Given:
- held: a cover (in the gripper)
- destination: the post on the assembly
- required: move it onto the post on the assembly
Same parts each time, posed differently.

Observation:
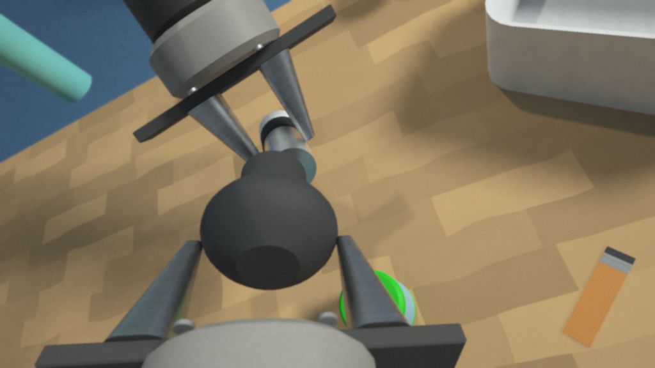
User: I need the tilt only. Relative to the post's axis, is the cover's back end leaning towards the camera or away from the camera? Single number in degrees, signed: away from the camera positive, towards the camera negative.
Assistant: 6
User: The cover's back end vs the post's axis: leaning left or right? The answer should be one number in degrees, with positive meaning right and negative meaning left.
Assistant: -9
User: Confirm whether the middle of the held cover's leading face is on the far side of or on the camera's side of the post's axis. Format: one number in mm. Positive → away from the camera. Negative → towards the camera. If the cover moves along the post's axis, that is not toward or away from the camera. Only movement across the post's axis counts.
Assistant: -2.5
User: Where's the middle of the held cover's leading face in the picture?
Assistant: (273, 177)
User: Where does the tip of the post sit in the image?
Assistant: (293, 170)

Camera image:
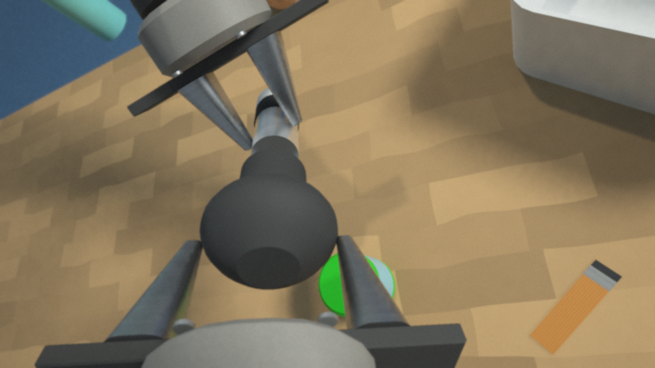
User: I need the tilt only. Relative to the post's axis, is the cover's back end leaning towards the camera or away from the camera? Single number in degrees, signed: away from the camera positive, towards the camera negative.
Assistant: 0
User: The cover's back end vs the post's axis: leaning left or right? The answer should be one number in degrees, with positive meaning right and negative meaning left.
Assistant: 0
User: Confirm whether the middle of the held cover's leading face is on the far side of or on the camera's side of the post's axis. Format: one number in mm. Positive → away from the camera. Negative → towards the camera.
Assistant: -0.1
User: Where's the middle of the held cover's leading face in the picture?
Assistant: (273, 175)
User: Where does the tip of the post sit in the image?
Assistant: (274, 156)

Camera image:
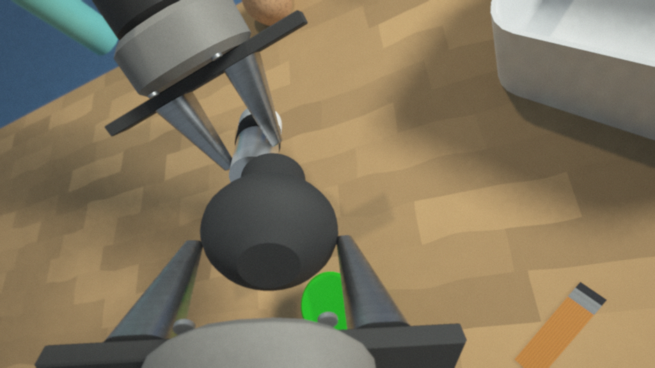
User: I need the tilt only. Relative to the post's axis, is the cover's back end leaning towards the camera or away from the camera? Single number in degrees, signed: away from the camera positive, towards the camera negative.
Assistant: -3
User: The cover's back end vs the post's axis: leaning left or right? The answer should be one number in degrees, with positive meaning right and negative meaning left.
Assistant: 0
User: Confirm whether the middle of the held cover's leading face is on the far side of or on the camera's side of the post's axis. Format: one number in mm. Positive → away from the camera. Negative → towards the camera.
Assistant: -5.6
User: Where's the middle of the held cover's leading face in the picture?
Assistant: (273, 180)
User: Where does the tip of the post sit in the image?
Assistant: (253, 176)

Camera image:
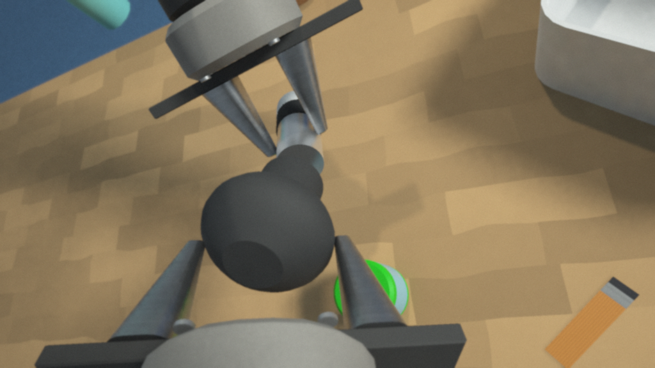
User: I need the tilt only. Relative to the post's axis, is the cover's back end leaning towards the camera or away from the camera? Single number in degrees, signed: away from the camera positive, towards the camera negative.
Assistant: -7
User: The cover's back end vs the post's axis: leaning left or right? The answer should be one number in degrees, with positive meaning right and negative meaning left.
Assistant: -14
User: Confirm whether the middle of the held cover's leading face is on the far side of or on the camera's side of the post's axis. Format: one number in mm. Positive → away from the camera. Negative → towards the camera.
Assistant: 2.4
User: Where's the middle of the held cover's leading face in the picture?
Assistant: (291, 184)
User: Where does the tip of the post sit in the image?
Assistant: (300, 164)

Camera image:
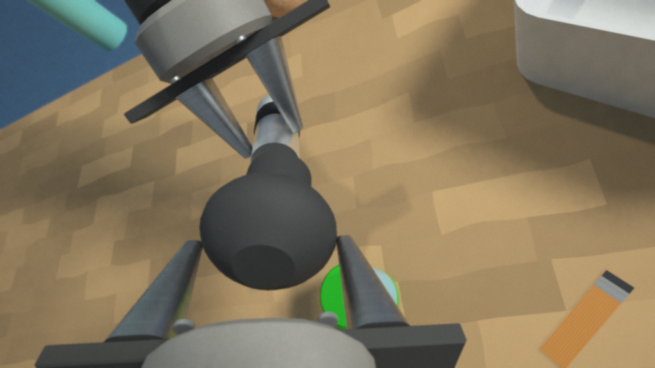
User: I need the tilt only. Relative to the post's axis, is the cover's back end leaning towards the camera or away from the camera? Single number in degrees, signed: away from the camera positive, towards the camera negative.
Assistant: 0
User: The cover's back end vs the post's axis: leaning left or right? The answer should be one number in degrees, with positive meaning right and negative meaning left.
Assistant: -5
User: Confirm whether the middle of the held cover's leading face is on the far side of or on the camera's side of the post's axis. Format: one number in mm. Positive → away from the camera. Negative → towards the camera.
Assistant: 1.3
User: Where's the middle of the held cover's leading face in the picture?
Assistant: (279, 178)
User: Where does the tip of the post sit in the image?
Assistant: (275, 163)

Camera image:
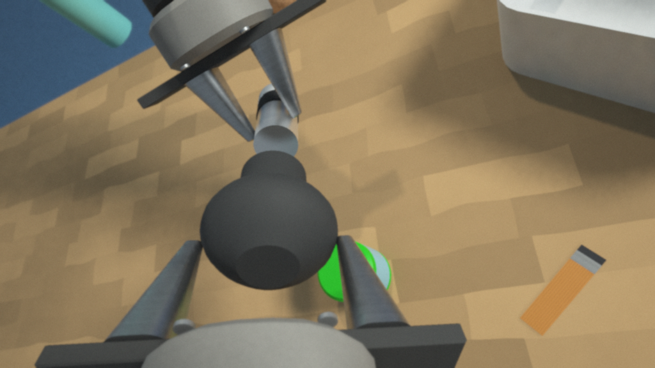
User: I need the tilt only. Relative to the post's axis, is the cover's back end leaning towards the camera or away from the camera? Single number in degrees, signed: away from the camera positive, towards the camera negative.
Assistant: 0
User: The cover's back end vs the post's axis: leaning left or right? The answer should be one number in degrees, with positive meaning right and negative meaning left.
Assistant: 0
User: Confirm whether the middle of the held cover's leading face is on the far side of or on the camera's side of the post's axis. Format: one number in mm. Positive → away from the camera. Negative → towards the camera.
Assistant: 0.0
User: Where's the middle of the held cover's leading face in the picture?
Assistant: (273, 177)
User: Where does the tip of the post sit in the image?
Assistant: (275, 145)

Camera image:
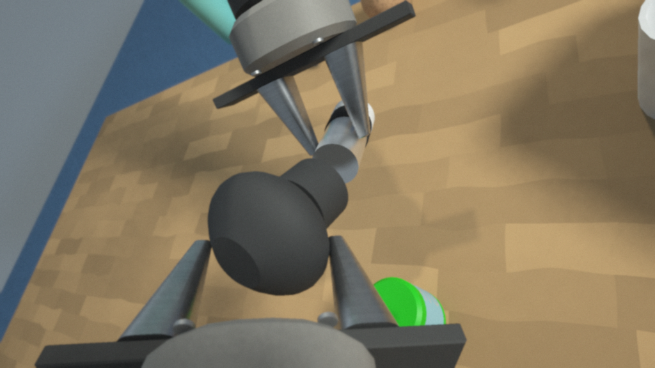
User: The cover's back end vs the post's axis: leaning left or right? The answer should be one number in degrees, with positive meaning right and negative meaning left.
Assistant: -18
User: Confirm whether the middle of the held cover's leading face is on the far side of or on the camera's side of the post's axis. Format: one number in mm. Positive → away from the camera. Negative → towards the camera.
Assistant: 1.3
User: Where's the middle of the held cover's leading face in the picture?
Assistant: (319, 187)
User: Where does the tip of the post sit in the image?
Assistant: (334, 164)

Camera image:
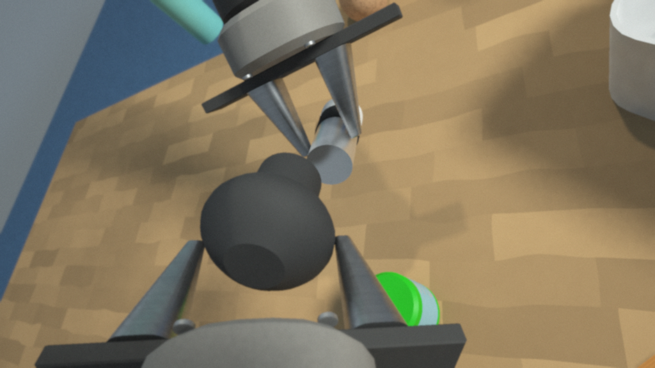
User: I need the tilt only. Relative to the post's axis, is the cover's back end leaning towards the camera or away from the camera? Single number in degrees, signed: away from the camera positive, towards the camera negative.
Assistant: -1
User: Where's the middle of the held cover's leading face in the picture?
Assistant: (289, 180)
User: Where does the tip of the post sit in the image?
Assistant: (329, 165)
